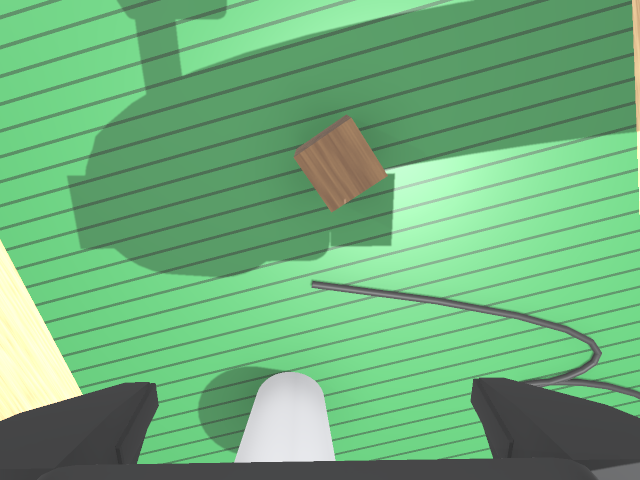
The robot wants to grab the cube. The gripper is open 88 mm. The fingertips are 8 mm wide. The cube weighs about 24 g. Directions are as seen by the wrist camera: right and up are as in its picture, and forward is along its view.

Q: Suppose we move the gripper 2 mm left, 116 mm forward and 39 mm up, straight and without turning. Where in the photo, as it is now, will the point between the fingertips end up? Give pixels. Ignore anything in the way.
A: [314, 246]

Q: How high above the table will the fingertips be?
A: 28 mm

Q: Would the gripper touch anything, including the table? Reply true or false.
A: false
